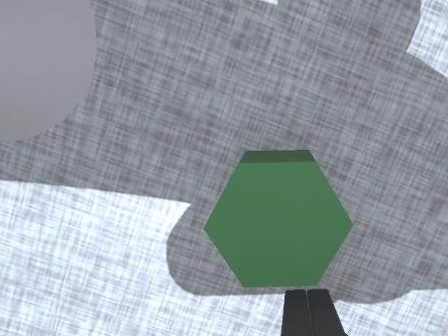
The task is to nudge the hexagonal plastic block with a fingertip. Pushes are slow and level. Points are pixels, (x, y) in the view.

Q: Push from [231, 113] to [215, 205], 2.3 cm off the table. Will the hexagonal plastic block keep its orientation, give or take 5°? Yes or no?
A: No

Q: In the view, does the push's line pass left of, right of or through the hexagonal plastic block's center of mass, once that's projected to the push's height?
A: Left of it

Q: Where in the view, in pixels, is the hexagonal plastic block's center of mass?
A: [278, 213]

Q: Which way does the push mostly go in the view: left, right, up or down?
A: down
